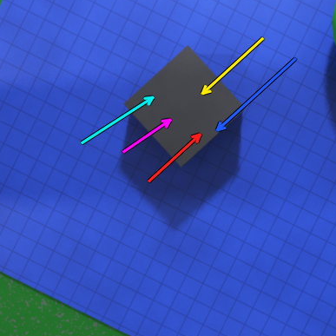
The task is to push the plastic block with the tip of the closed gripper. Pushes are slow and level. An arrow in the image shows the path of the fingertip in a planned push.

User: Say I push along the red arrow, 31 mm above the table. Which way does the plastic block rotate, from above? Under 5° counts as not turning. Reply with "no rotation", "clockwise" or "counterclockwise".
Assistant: counterclockwise
